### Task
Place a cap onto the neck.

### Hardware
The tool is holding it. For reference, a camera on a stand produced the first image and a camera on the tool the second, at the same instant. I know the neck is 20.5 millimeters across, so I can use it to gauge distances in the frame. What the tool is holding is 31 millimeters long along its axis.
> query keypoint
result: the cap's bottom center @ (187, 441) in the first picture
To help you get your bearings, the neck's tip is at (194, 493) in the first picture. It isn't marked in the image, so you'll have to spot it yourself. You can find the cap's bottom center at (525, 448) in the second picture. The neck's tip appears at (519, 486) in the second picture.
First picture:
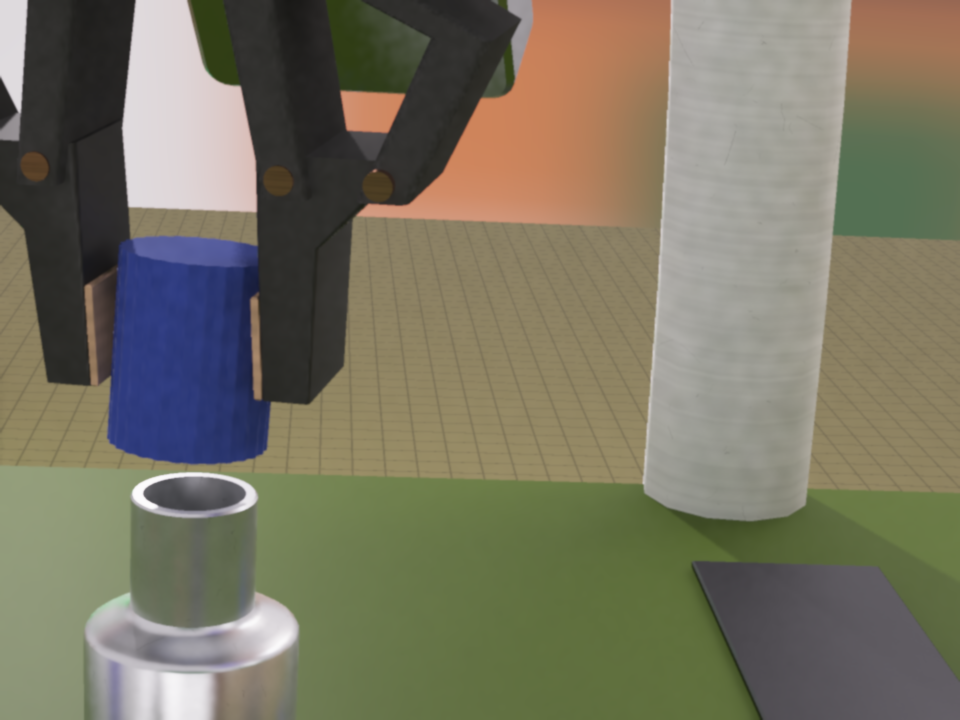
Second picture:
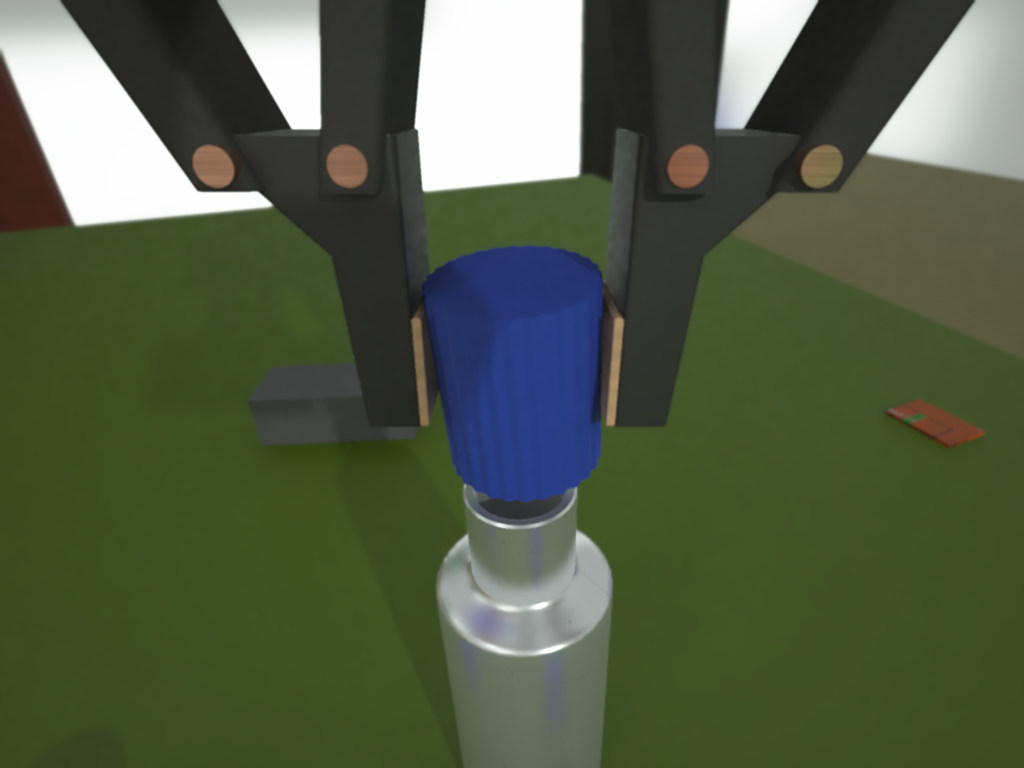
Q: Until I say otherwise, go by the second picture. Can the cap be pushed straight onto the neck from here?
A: Not yet. Swing the cap's tail end 2 degrees to the right and 3 degrees further from the camera, pivoting on its bottom. Move the cap 1 mm to the left. Then guide it straight on.
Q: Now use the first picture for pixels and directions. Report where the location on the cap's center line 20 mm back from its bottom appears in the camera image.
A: (196, 320)
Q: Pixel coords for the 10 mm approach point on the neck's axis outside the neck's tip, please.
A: (195, 434)
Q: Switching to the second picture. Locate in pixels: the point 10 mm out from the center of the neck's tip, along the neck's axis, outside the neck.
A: (517, 441)
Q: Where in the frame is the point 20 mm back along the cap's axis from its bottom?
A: (517, 347)
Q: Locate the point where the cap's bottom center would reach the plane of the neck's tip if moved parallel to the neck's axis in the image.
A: (527, 486)
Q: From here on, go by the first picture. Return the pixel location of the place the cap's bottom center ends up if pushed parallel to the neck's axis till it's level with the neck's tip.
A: (187, 491)
